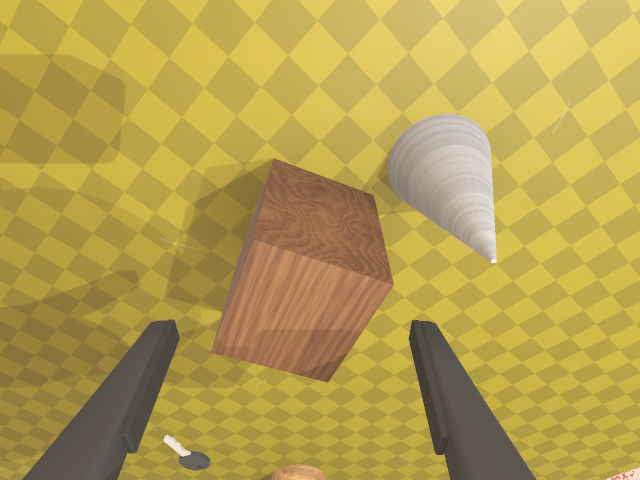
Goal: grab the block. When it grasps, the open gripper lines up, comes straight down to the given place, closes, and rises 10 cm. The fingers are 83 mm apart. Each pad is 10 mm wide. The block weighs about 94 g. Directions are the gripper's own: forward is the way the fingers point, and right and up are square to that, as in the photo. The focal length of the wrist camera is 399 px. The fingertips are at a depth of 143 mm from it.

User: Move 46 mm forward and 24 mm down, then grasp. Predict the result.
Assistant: It slips out as the fingers close.

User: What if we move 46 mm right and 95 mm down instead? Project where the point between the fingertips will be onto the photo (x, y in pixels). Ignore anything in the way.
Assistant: (394, 463)

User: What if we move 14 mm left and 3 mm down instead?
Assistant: (255, 333)
